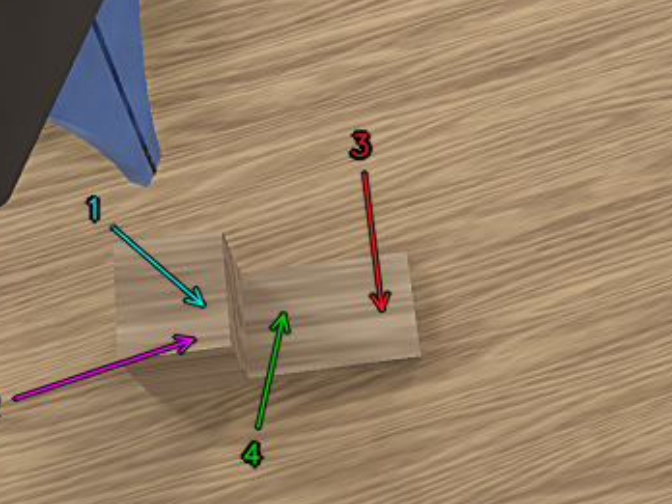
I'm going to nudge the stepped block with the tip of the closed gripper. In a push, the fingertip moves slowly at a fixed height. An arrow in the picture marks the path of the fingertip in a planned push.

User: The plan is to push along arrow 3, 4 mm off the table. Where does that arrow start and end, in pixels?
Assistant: From (364, 173) to (382, 309)

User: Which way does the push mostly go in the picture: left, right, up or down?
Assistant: down

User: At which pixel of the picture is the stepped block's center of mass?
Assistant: (217, 316)

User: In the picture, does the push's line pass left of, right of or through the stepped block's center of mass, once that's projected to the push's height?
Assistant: Right of it

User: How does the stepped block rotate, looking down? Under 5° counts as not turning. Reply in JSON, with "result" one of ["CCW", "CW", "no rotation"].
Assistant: {"result": "CW"}
